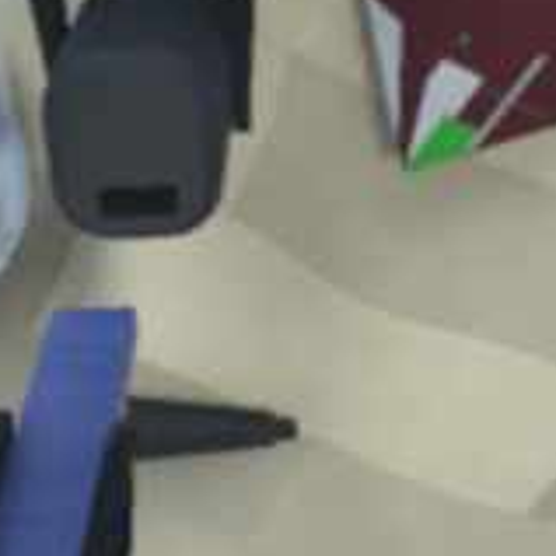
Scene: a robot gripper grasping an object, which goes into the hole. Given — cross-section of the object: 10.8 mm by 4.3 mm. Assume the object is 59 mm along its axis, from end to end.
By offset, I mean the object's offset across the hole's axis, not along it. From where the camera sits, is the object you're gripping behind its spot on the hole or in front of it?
Behind

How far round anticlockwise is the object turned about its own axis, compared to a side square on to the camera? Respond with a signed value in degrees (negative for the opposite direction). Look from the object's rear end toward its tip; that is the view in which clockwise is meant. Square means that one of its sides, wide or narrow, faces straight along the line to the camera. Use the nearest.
19

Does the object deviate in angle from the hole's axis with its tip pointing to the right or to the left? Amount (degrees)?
0°

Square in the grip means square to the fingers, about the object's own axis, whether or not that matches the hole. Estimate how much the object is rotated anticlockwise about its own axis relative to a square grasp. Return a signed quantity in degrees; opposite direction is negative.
10

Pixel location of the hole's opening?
(138, 202)

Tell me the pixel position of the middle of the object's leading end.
(95, 322)

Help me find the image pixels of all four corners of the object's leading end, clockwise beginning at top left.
(52, 309), (135, 306), (138, 335), (56, 338)

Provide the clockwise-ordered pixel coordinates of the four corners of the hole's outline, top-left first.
(96, 188), (176, 185), (179, 215), (100, 219)

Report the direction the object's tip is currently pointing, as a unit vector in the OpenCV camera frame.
[0.10, -0.61, 0.79]

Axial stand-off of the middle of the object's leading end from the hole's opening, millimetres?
21 mm

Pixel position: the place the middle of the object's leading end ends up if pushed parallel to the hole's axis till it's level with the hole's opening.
(114, 249)

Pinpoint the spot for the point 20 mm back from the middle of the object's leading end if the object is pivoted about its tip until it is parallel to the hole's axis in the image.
(74, 405)
